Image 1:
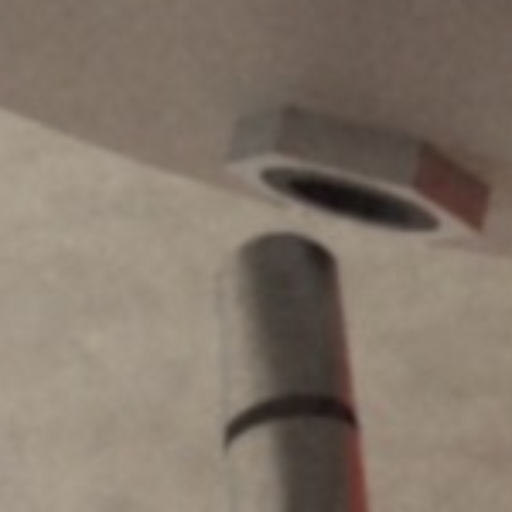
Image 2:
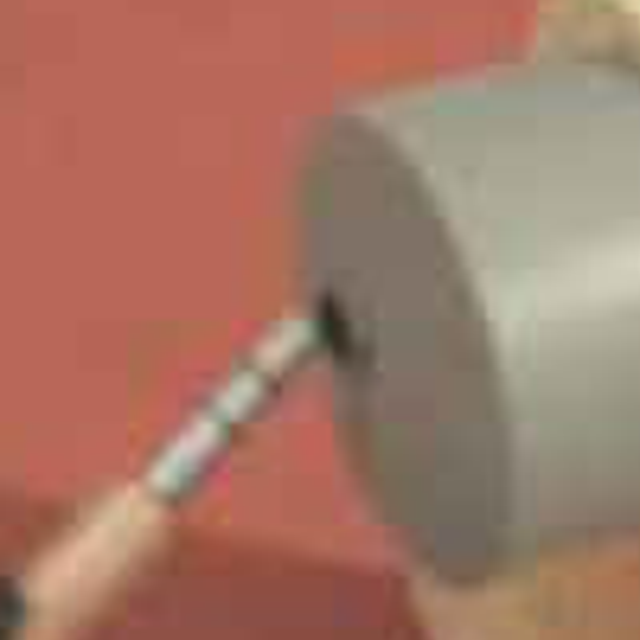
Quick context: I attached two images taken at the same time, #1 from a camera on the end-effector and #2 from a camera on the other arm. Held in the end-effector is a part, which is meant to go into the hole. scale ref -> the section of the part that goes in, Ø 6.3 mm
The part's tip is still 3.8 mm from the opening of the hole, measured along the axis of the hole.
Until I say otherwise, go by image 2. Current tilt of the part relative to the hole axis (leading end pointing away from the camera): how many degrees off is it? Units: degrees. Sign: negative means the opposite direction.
-6
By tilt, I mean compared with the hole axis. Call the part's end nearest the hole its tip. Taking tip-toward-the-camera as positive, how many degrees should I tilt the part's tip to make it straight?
-6 degrees
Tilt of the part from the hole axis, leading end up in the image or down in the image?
Up
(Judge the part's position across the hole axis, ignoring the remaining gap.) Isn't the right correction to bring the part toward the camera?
No
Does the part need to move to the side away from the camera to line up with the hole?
Yes
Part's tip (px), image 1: (275, 257)
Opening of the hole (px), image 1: (349, 200)
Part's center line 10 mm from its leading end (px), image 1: (293, 452)
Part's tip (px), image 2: (310, 323)
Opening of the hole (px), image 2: (334, 327)
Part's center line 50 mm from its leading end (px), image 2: (41, 618)
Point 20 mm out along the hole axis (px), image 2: (188, 368)
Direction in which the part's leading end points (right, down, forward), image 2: [0.67, -0.73, 0.12]
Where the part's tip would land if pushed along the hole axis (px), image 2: (338, 315)
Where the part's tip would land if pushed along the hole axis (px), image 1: (296, 183)
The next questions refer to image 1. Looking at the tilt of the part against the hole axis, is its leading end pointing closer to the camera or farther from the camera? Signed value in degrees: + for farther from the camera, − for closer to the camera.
26
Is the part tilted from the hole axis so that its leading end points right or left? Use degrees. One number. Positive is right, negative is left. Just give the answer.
-19
